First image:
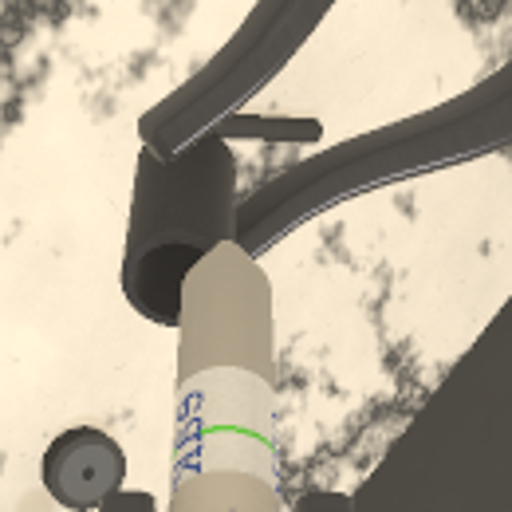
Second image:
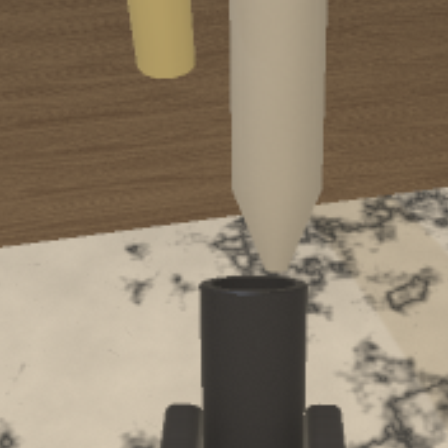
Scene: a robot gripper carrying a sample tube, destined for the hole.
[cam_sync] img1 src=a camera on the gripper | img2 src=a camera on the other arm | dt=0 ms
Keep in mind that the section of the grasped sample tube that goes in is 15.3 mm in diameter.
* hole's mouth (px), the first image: (177, 282)
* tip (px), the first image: (226, 249)
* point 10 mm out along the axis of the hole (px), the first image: (174, 313)
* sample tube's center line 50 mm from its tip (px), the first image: (225, 435)
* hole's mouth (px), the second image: (253, 283)
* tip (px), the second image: (276, 270)
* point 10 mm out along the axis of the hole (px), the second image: (253, 231)
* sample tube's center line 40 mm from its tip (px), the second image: (278, 16)
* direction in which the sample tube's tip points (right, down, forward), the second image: [0.00, 0.95, 0.33]
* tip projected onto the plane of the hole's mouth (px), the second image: (276, 294)
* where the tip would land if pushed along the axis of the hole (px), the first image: (227, 236)
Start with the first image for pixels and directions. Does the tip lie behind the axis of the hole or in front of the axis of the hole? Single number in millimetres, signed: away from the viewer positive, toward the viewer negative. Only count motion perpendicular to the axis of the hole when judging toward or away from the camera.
-10
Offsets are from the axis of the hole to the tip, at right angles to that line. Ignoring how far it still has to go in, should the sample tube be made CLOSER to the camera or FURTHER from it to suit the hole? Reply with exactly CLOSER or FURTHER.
FURTHER
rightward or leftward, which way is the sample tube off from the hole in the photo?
rightward
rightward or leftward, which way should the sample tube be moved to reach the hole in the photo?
leftward
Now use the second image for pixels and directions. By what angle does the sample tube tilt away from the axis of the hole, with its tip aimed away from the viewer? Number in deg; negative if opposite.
0.4
